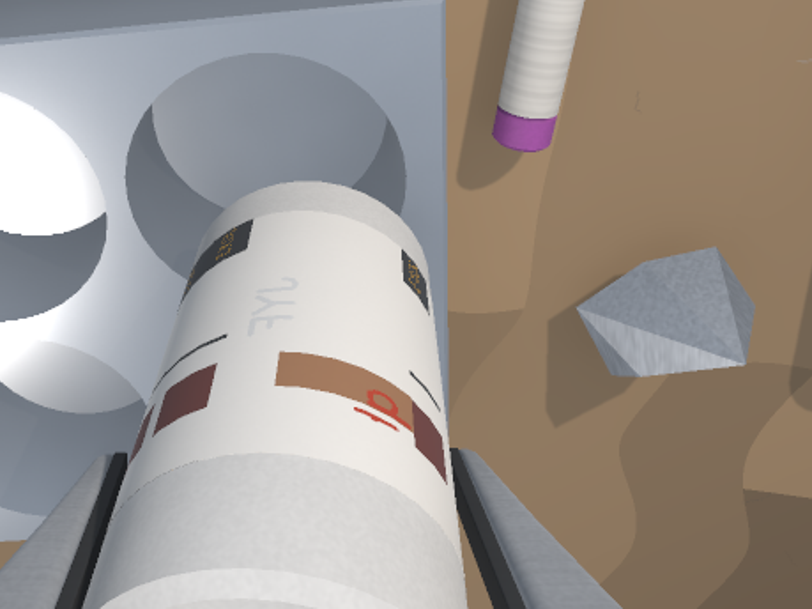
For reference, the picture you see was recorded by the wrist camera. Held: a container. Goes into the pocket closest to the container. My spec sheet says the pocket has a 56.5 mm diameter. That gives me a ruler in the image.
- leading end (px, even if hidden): (310, 279)
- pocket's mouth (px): (265, 187)
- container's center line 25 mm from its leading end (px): (302, 358)
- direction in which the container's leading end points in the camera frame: [0.10, -0.47, 0.88]
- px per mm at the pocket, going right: 5.0
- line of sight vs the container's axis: 35°
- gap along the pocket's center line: 4.4 mm
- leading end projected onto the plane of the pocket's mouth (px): (310, 267)
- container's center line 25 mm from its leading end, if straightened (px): (313, 357)
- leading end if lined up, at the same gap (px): (264, 197)

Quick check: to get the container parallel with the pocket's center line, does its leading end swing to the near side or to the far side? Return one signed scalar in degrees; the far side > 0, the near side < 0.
+1

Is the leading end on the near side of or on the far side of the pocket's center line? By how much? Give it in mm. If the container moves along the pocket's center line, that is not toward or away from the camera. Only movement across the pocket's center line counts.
19.2 mm to the far side

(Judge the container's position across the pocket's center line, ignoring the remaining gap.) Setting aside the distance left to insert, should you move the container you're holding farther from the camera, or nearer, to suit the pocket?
Nearer
